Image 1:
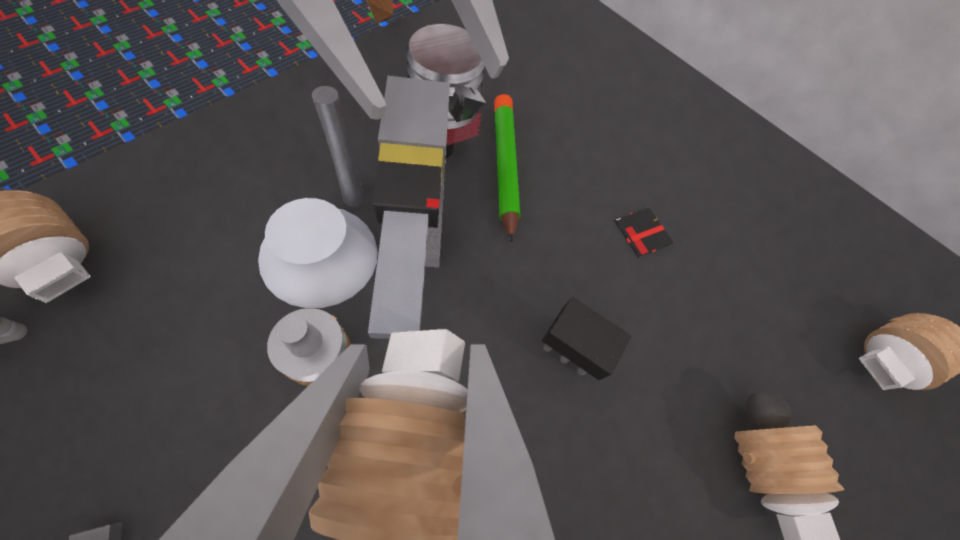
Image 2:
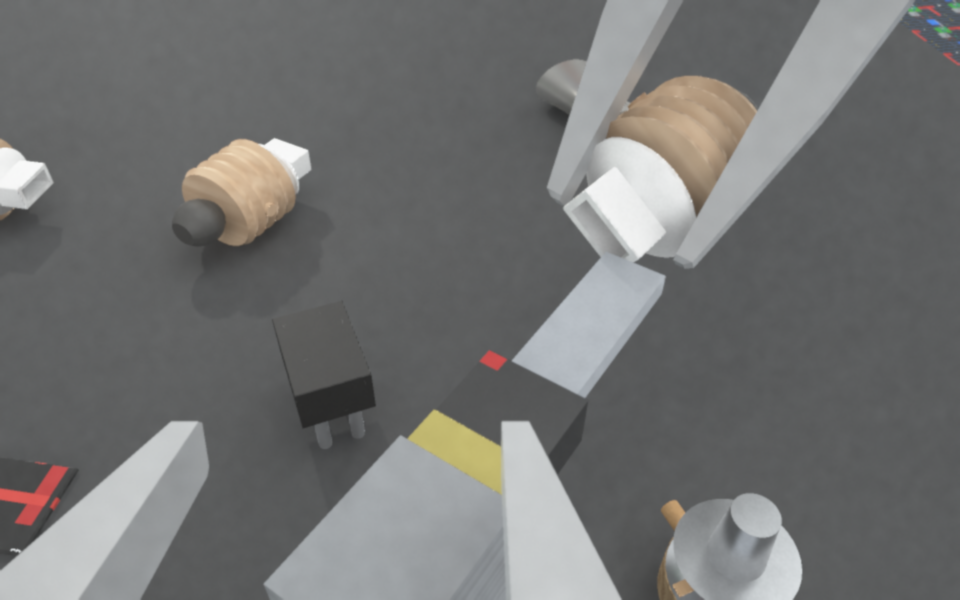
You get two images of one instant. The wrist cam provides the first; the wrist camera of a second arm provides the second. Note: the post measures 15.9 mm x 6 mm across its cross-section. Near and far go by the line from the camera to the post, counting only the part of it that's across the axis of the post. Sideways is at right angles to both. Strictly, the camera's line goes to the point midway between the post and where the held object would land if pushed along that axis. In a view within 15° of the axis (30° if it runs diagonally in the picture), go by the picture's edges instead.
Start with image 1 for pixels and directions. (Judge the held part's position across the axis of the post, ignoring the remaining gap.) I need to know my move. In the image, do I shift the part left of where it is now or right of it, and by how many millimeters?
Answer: Left of it, 10.5 mm
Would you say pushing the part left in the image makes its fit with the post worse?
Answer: No
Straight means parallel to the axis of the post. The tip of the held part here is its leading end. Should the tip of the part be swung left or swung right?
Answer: It should be swung left.
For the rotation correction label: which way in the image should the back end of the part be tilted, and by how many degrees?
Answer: Right, 7°
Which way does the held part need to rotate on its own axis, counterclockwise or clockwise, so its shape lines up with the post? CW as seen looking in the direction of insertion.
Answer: clockwise
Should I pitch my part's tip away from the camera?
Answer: No.
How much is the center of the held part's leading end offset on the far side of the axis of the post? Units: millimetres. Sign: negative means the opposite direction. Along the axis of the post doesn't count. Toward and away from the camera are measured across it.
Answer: -7.1
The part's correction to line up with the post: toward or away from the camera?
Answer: Away
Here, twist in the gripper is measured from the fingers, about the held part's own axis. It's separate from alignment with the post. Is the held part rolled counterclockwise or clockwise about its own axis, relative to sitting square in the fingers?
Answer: counterclockwise
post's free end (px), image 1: (394, 336)
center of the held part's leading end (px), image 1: (428, 337)
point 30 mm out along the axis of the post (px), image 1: (384, 435)
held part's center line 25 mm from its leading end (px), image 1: (411, 420)
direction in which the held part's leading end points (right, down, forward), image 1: [0.13, -0.88, 0.45]
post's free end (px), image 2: (633, 272)
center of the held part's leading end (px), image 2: (599, 232)
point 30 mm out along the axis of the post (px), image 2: (682, 211)
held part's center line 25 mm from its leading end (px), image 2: (654, 185)
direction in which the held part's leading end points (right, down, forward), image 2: [-0.66, 0.54, -0.52]
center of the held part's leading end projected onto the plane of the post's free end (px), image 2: (596, 236)
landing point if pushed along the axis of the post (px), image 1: (428, 332)
